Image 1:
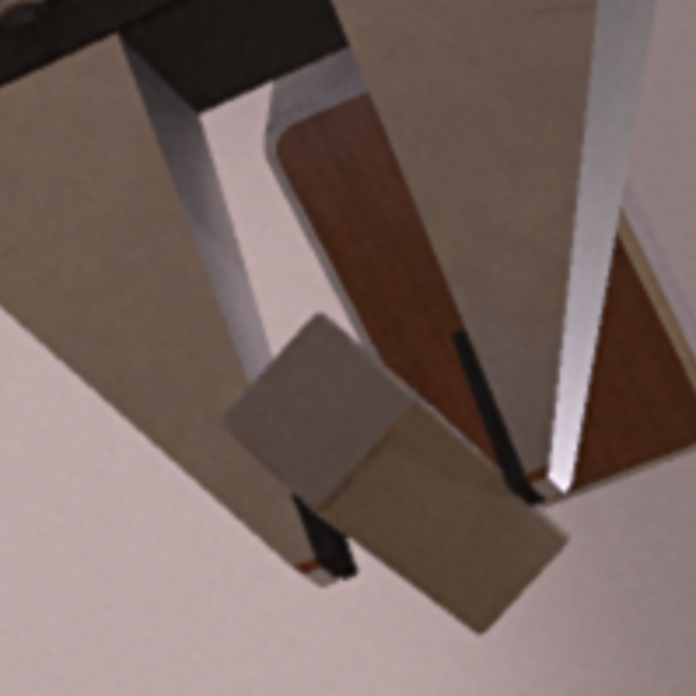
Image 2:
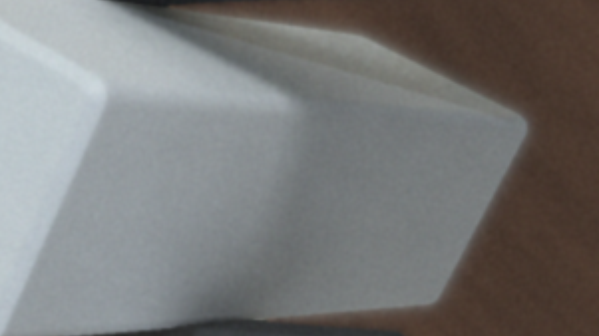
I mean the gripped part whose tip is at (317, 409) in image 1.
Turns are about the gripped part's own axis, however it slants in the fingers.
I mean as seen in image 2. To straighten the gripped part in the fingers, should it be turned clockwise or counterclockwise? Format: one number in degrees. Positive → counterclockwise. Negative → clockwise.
27
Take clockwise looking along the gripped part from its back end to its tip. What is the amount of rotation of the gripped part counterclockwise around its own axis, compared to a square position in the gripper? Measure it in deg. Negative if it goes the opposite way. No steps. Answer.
-27
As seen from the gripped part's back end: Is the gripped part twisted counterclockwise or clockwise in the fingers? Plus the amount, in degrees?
Clockwise, 27°
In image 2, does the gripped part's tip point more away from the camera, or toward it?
Away
